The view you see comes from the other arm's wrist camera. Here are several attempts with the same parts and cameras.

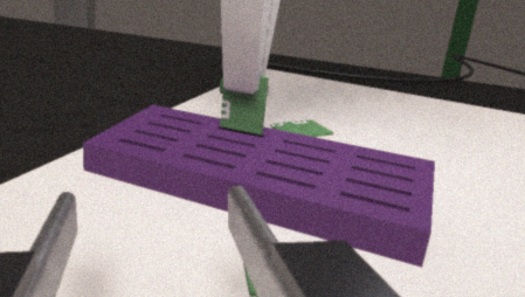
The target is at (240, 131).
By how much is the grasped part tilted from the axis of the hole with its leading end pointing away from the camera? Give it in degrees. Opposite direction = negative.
0.0

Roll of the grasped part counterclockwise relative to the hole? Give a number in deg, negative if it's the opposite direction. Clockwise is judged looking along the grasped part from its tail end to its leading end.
0.0

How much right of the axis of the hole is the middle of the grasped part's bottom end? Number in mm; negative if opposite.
0.0

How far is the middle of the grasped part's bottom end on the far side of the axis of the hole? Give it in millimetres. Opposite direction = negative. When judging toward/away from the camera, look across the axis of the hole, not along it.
0.0

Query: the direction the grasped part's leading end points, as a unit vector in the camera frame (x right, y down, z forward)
[-0.03, 0.93, 0.36]

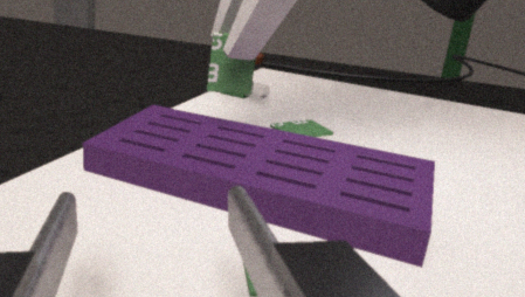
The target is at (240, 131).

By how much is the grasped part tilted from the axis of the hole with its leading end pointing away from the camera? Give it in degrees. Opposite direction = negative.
0.5

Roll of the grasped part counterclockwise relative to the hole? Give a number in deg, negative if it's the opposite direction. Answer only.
29.2

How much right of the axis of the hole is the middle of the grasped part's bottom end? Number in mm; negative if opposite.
-8.6

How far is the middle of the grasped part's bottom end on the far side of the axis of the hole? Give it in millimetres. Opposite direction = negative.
4.2

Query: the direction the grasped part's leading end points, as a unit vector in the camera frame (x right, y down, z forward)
[-0.07, 0.93, 0.37]

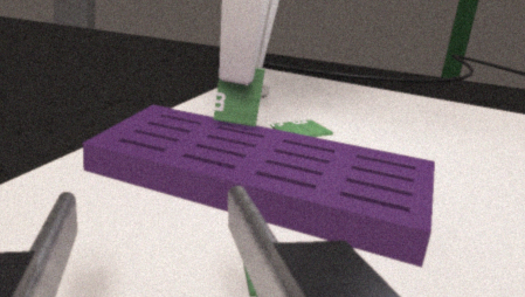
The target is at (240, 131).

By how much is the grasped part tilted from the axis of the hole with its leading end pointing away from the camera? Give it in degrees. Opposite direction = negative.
-8.6

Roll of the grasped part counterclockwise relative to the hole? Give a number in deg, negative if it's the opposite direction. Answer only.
12.4

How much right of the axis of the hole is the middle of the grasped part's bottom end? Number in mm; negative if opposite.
-4.0

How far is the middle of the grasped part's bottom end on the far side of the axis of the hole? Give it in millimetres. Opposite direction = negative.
5.3

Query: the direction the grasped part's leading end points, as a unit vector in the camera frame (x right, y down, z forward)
[-0.11, 0.97, 0.22]

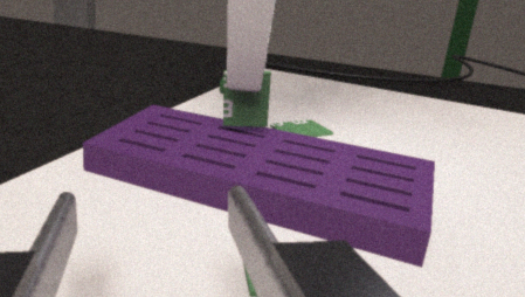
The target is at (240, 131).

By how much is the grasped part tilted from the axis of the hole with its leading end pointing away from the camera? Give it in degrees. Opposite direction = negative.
8.1

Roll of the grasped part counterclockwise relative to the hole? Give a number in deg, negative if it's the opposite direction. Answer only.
20.4

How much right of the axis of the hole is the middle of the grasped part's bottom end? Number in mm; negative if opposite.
2.0

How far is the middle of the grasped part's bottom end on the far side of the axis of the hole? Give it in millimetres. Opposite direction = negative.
-0.2

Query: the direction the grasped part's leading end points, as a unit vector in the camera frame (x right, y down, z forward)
[0.05, 0.88, 0.47]

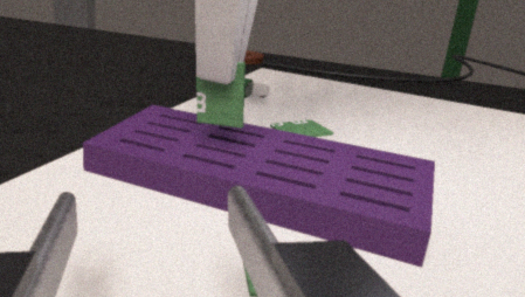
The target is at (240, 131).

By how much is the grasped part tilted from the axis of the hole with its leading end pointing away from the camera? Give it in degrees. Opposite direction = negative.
-1.5

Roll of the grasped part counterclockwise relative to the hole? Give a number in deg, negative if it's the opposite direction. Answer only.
0.0

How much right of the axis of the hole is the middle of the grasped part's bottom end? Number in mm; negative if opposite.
-11.2

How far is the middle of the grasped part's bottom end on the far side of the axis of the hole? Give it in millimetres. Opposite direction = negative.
-26.6

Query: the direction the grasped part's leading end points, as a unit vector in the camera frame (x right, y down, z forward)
[0.03, 0.95, 0.32]
